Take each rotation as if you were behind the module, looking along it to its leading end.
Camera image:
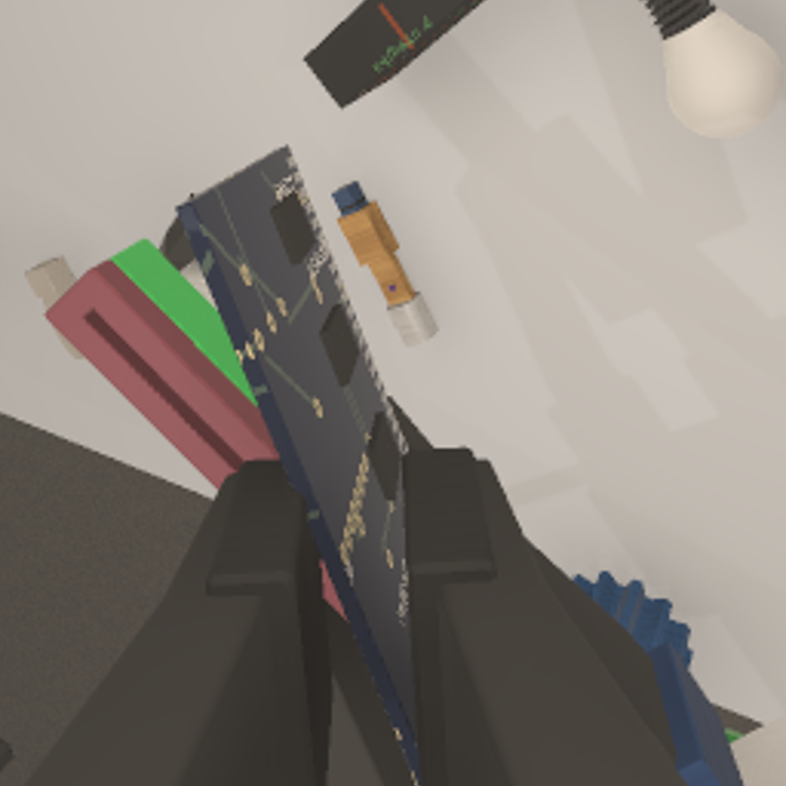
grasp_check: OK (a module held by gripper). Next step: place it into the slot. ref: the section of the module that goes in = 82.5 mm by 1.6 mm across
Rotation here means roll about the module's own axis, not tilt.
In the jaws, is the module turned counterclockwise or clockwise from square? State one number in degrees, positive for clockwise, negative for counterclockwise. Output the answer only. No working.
-17

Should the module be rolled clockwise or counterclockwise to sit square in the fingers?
clockwise
